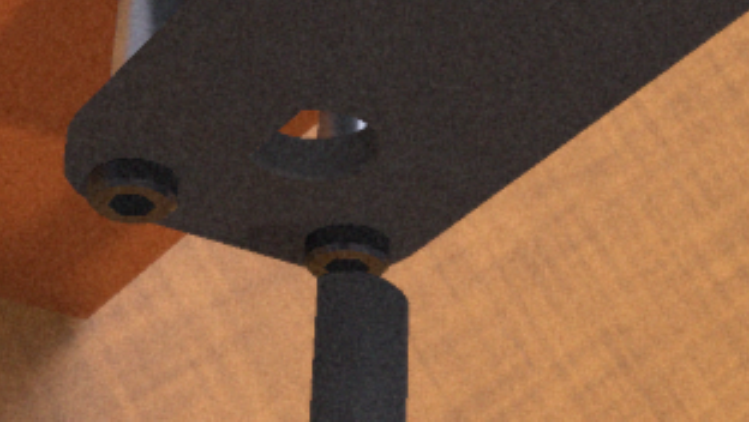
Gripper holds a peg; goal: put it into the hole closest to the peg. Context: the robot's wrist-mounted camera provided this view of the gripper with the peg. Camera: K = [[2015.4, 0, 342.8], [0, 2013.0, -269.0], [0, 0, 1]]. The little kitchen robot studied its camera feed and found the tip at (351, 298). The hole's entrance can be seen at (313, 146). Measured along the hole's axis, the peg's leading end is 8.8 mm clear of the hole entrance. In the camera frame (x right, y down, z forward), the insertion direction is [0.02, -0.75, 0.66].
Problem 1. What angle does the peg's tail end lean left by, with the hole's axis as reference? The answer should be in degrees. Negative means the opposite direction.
1.5
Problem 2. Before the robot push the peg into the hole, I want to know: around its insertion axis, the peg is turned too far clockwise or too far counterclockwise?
Too far counterclockwise
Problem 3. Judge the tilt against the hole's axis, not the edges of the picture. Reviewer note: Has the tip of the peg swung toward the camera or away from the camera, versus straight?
The tip has swung 5.1° away from the camera.
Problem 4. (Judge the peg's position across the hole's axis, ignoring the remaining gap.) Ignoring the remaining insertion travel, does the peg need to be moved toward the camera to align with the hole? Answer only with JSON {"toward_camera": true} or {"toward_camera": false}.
{"toward_camera": true}
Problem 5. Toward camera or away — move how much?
5.4 mm toward the camera.
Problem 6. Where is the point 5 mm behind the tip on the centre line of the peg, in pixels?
(348, 364)
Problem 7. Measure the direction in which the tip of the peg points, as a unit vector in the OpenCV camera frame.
[0.04, -0.69, 0.72]
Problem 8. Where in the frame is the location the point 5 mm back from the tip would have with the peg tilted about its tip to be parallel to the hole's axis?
(350, 367)
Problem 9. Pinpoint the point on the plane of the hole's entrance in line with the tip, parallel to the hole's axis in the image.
(352, 185)
